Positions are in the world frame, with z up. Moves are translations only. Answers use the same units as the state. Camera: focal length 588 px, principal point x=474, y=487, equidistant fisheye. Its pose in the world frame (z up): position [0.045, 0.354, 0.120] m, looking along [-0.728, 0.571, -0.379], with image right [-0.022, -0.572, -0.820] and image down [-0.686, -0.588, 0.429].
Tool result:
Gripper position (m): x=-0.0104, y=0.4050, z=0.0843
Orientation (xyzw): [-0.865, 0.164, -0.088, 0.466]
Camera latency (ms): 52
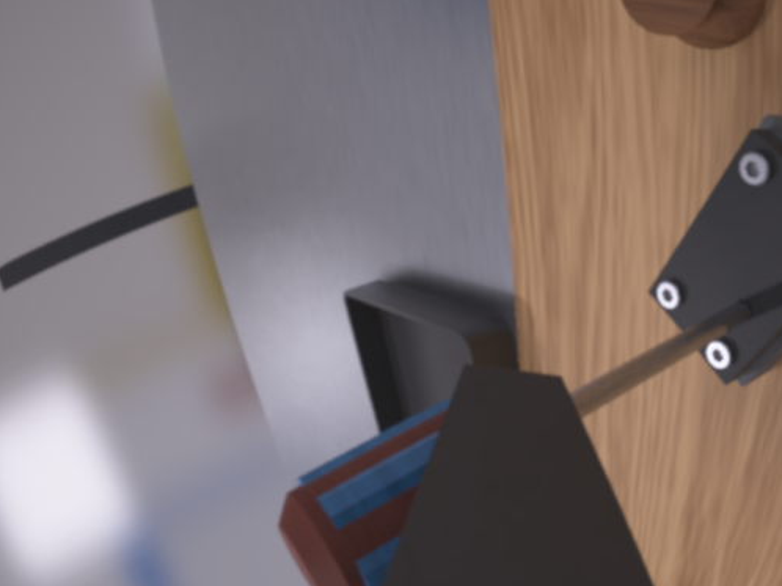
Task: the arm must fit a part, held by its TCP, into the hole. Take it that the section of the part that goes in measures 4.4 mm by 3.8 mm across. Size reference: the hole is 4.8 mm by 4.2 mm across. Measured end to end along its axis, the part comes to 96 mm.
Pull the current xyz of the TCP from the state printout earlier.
x=-0.0104, y=0.4050, z=0.0843
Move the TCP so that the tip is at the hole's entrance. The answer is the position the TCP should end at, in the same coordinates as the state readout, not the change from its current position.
x=-0.0104, y=0.4052, z=0.0841
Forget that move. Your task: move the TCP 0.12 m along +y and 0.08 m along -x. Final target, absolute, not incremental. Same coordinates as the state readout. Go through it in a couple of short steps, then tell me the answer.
Now at x=-0.0104, y=0.4050, z=0.0843
Move by x=-0.0800, y=0.1200, z=0.0000
x: -0.0104 - 0.0800 = -0.0904
y: 0.4050 + 0.1200 = 0.5250
z: 0.0843 + 0.0000 = 0.0843
So: x=-0.0904, y=0.5250, z=0.0843
